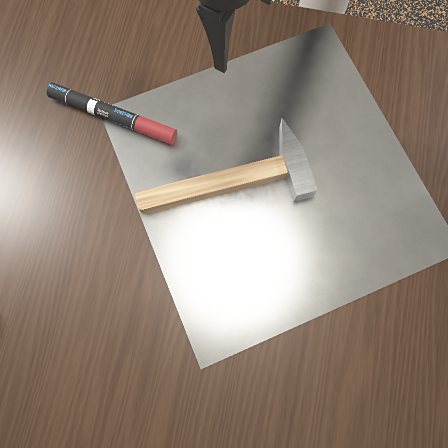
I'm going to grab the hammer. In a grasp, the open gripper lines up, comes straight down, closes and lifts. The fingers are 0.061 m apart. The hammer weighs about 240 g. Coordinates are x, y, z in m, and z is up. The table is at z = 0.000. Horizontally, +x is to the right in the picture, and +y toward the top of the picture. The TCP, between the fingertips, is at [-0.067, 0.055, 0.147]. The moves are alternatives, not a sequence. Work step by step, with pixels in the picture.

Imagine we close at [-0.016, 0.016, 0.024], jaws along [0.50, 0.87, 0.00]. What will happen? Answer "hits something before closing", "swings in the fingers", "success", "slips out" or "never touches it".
Open fingertips: [277, 183] and [307, 132]
Their height above the table: 0.024 m
Way in: clear.
Between the pads: nothing. They close 0.003 m short of it.
Answer: never touches it

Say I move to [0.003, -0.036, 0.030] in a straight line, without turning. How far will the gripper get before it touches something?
Path of the gripper's tip: [243, 34] to [316, 208]
Height above the table: 0.147 m to 0.030 m
Nothing is in the way.
Answer: All the way

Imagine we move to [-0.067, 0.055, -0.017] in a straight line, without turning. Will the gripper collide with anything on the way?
Path of the gripper's tip: [243, 34] to [237, 139]
Height above the table: 0.147 m to -0.017 m
After 0.147 m, a finger hits the table at [250, 106].
Answer: Yes.
